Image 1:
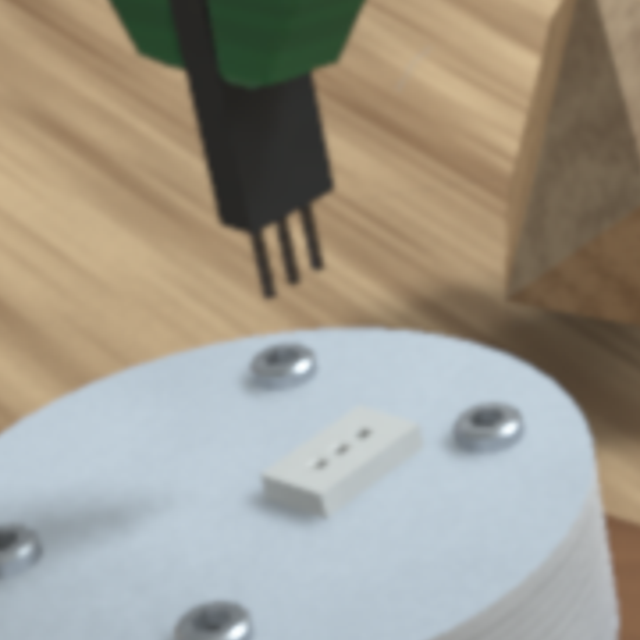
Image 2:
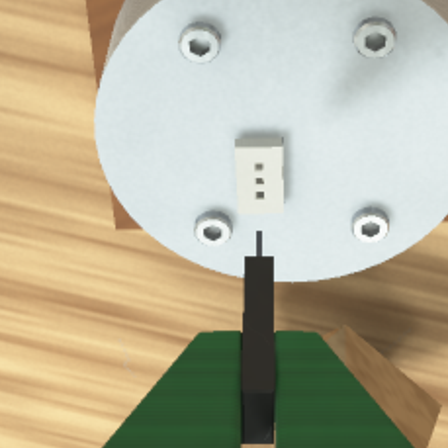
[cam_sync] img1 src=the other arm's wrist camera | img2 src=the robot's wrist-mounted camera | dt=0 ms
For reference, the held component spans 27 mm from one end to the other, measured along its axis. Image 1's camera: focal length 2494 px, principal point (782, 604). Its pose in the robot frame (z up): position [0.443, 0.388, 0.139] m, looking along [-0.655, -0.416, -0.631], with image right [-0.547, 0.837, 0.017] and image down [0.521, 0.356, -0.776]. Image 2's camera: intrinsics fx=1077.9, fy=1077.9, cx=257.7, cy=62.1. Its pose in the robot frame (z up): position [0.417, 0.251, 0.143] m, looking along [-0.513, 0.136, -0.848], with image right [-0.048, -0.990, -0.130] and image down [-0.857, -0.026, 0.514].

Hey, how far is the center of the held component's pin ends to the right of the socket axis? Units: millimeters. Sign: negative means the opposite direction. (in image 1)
-0.7
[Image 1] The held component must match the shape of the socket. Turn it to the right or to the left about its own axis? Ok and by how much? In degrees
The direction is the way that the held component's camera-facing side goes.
Right, 2°
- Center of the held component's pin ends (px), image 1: (294, 282)
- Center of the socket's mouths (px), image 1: (340, 448)
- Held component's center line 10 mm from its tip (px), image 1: (268, 161)
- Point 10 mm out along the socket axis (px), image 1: (316, 338)
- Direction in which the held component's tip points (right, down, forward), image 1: [0.08, 0.82, 0.57]
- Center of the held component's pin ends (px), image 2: (259, 248)
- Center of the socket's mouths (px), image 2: (259, 181)
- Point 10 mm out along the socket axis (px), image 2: (259, 227)
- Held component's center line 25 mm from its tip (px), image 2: (258, 402)
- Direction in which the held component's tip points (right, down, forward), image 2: [0.01, -0.52, 0.85]
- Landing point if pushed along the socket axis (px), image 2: (259, 176)
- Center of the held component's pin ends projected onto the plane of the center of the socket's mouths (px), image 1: (332, 453)
